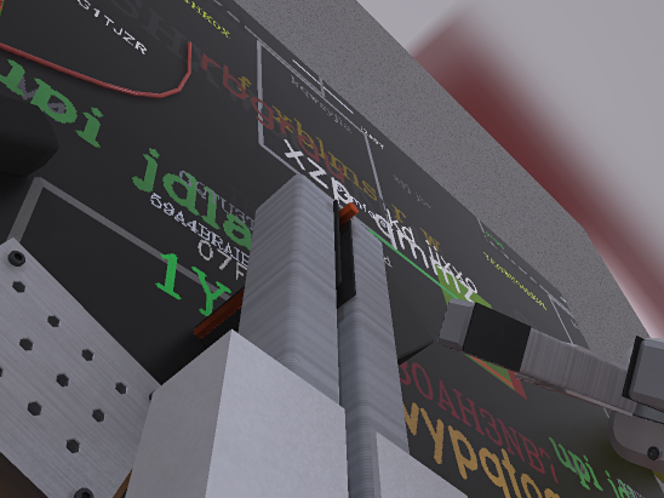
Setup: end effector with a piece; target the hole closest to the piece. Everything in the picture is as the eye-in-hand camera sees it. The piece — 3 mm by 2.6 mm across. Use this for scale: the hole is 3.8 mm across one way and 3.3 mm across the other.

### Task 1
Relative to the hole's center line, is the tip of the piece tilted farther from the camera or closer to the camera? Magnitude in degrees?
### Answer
closer, 1.2 degrees

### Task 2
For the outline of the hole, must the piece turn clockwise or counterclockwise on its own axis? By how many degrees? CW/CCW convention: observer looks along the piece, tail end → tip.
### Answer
Unclear from this view: probably between 31.0 degrees clockwise and 1.0 degrees clockwise. I'd look again from closer, or from another side.
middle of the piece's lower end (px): (198, 333)
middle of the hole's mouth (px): (99, 414)
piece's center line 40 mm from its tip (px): (323, 232)
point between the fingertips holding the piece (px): (319, 224)
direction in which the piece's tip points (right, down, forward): [-0.72, 0.59, 0.36]
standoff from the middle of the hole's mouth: 38.6 mm
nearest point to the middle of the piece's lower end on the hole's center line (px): (197, 333)
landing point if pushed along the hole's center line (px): (99, 415)
